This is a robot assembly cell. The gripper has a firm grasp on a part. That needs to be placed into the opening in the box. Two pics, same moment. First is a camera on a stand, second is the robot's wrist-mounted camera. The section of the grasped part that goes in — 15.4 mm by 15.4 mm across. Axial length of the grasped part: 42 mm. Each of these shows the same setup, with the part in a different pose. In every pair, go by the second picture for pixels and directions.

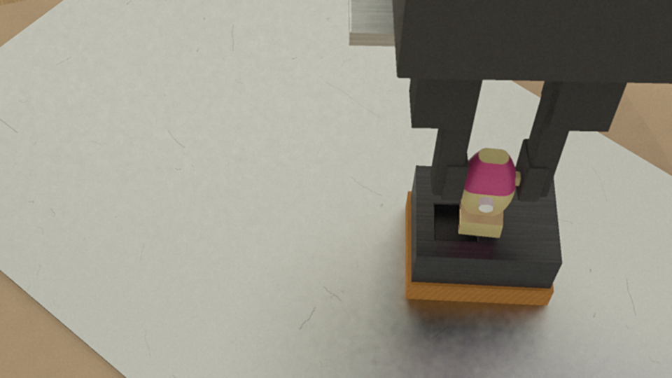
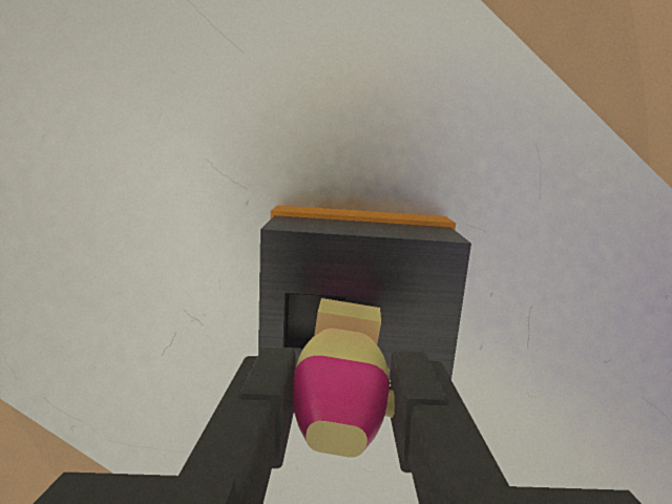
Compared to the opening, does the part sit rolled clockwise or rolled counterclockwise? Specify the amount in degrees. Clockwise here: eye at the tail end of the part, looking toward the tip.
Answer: clockwise, 5°
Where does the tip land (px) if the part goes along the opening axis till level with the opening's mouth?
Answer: (346, 324)

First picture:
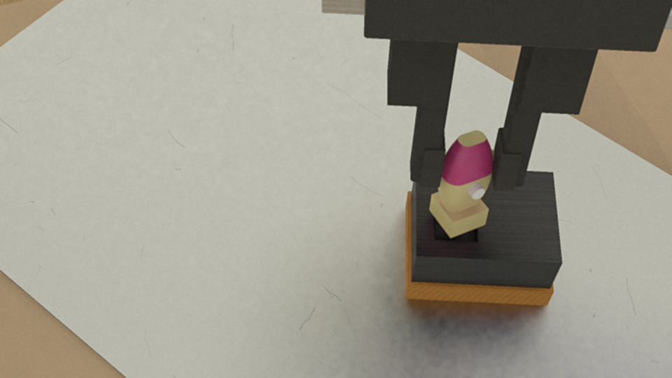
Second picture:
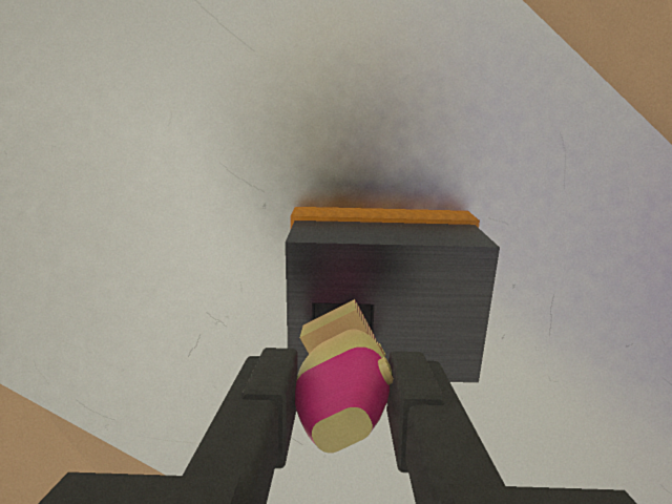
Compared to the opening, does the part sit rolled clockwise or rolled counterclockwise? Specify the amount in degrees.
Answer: counterclockwise, 29°
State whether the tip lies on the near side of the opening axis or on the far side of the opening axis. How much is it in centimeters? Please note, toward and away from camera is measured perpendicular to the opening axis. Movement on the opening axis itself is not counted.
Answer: 0.00 cm
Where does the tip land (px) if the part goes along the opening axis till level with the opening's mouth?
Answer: (342, 330)

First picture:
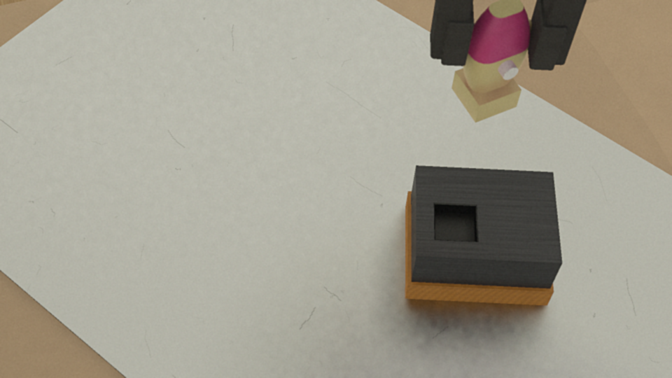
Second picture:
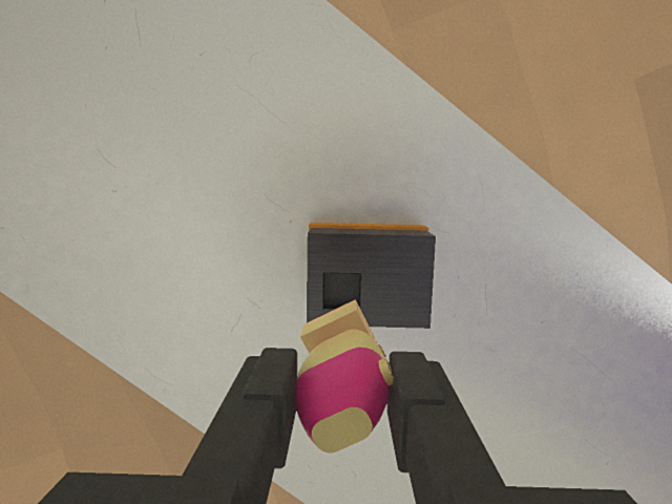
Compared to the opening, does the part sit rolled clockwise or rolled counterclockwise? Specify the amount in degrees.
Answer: counterclockwise, 28°
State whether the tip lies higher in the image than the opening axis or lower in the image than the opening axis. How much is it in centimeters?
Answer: higher, 0.61 cm
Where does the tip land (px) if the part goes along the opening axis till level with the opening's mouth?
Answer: (342, 278)
